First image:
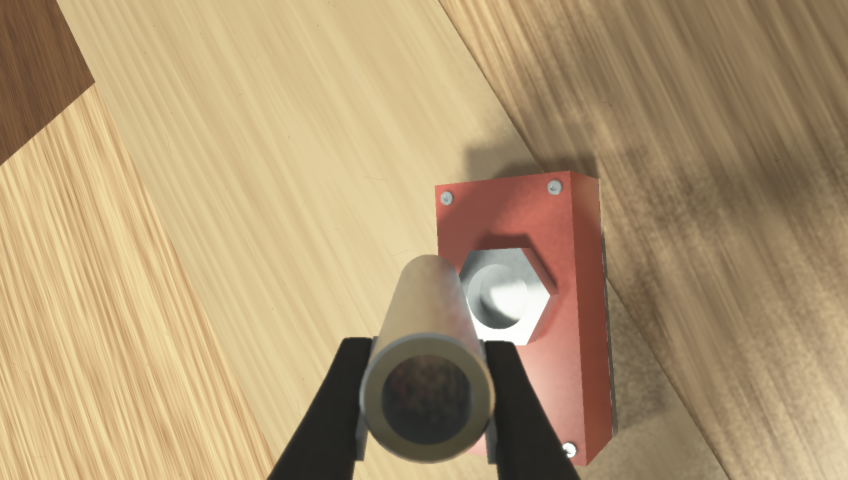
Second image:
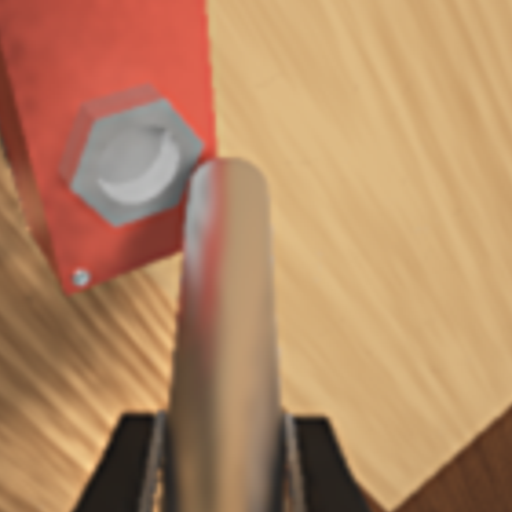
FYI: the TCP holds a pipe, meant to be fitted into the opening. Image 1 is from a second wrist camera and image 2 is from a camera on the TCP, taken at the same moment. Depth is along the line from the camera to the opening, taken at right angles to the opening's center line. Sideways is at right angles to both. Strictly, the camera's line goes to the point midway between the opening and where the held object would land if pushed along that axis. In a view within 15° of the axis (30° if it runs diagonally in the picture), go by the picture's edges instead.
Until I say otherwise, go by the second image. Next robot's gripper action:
Swing the pipe's rear end 21° right and 20° away from the camera, pivoting on its tip. Move the pipe 12.9 mm left and 13.6 mm towards the camera. Then guide it straight in.
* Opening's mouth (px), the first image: (497, 296)
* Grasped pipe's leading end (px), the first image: (429, 284)
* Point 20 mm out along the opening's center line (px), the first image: (473, 301)
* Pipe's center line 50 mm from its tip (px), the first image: (428, 311)
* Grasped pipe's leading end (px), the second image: (229, 192)
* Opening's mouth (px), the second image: (139, 165)
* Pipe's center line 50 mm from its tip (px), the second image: (226, 309)
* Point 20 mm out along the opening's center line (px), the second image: (170, 203)
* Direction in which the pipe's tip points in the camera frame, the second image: [0.02, -0.60, 0.80]
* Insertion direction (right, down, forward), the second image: [-0.46, -0.58, 0.68]
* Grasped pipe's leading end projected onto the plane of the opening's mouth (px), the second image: (201, 163)
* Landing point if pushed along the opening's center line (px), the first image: (451, 282)
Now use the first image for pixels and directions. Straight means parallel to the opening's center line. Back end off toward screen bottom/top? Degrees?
Toward screen bottom, 9°
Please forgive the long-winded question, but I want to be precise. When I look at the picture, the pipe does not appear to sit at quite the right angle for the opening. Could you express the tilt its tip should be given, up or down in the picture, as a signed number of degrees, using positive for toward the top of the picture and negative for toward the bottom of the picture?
-9°
